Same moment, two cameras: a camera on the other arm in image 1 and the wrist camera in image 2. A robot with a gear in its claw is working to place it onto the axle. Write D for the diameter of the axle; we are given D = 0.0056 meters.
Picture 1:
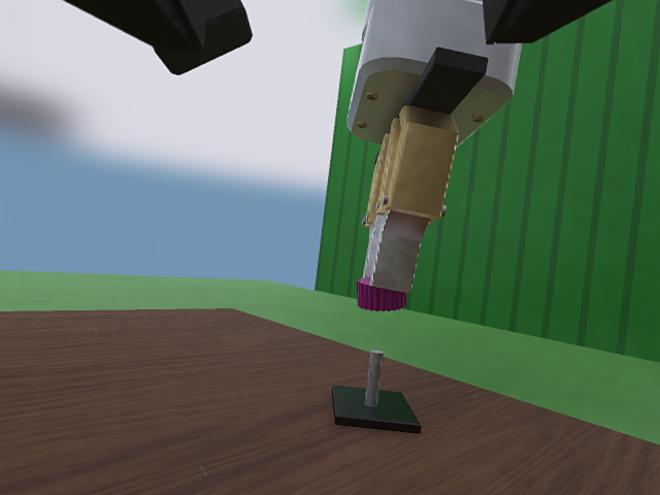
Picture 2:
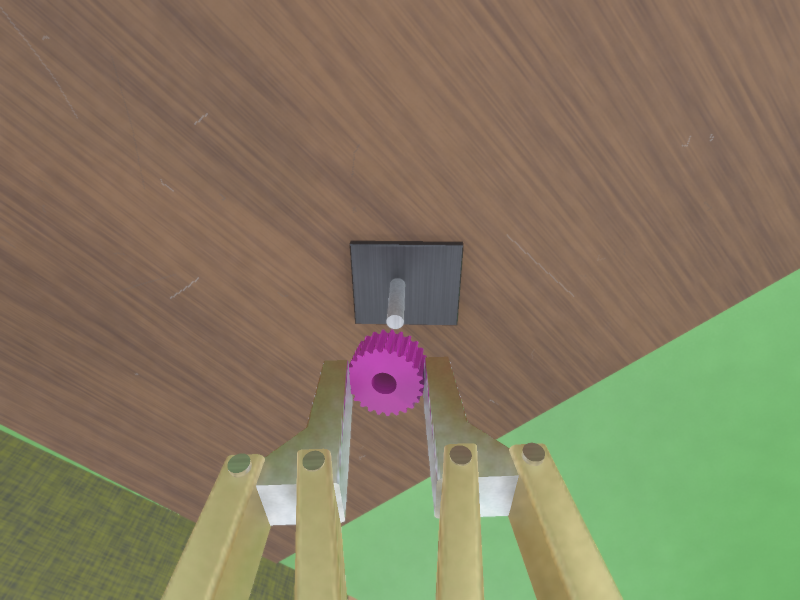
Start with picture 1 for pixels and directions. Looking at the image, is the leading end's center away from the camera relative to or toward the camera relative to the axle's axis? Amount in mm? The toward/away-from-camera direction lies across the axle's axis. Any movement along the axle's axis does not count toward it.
0.4 mm toward

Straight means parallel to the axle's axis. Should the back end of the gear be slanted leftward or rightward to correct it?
It should be slanted rightward.

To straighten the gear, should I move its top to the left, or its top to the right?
Top to the right

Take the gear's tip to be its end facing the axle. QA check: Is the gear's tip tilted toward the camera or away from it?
The tip is tilted 9° away from the camera.

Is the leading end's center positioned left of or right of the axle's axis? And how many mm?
0.4 mm left

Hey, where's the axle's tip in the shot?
(377, 351)

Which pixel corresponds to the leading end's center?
(381, 305)

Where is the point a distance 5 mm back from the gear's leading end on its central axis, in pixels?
(381, 293)

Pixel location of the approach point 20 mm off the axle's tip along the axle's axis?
(382, 305)

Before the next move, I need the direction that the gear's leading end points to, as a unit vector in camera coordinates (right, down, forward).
[0.03, 0.99, 0.12]

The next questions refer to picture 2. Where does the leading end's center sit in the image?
(391, 362)

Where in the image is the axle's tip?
(395, 322)

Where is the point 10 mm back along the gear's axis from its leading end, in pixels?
(384, 382)

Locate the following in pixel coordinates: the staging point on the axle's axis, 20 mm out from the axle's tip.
(392, 362)

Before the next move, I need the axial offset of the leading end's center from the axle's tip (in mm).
20.2

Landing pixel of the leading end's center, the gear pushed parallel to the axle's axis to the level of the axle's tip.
(394, 320)

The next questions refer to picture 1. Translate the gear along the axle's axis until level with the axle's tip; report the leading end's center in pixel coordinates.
(376, 351)

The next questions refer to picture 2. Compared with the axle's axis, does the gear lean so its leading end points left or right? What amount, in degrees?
8° right

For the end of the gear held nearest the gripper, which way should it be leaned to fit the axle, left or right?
right

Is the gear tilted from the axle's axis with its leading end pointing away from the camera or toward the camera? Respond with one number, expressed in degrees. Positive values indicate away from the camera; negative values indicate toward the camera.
8
